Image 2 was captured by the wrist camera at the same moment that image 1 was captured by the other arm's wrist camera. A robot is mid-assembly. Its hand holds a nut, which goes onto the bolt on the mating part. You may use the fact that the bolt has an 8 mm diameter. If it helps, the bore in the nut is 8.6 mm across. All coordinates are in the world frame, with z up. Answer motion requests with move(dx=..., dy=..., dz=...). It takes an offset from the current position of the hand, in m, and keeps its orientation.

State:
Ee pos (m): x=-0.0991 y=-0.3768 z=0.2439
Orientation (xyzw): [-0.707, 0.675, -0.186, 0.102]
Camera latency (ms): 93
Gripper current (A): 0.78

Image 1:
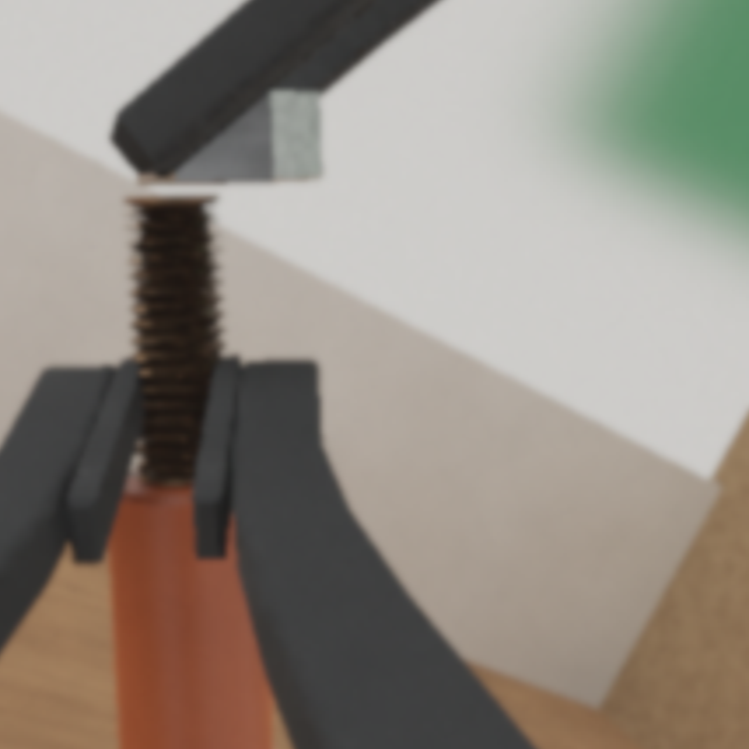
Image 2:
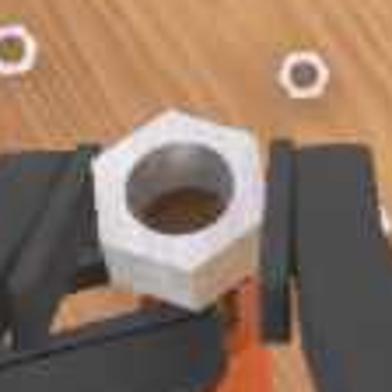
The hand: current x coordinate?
-0.0991 m

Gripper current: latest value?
0.78 A
